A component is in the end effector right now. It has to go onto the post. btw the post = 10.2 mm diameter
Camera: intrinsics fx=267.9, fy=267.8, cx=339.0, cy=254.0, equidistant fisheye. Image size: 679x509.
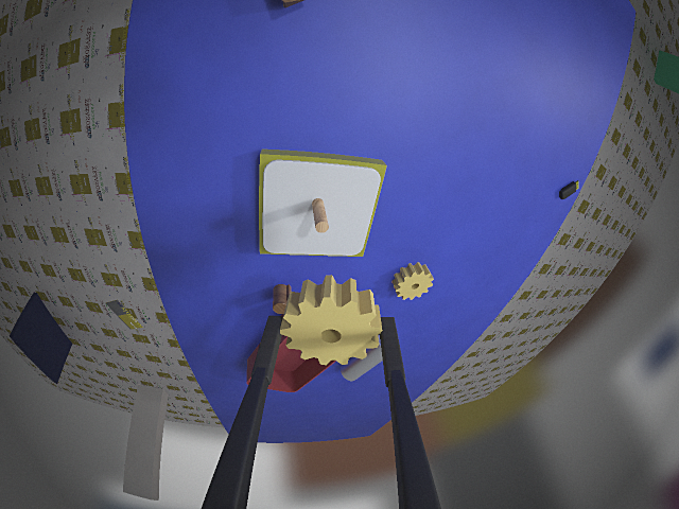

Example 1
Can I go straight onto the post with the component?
No. Swing the component's back end 9° right and 10° farther from the camera, pivoting on its leading end. Move the component 3 mm right and 4 mm closer to the camera. Then push it straight on.
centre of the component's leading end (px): (332, 312)
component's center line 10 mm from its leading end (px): (331, 326)
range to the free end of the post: 20.3 cm
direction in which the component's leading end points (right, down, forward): [0.02, -0.52, 0.86]
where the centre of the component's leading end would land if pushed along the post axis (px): (318, 232)
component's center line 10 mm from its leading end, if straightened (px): (334, 327)
